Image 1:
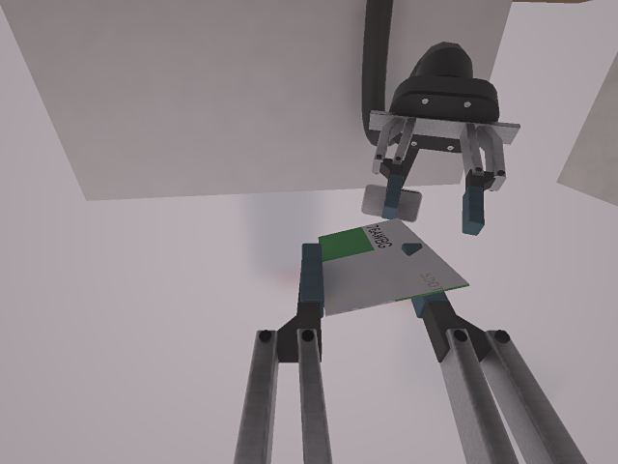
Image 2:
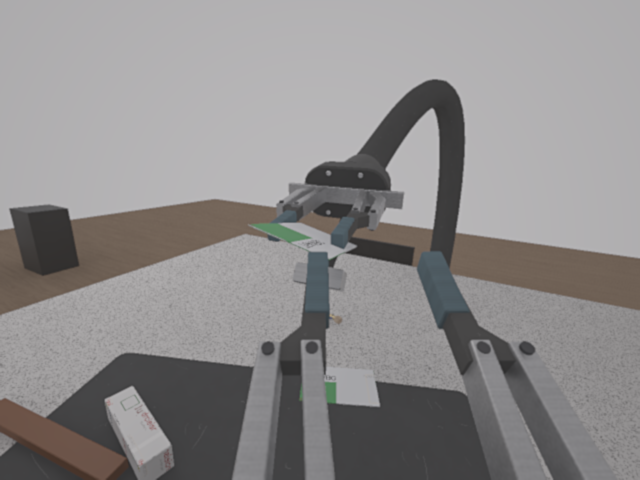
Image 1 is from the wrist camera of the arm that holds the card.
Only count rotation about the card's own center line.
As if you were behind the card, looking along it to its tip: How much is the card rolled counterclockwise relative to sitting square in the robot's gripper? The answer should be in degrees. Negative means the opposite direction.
14
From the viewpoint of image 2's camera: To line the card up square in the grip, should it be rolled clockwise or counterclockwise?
Counterclockwise
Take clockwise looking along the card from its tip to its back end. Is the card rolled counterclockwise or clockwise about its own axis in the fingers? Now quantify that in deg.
14 deg clockwise
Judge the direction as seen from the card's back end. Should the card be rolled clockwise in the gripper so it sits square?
Yes
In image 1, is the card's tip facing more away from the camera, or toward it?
Away
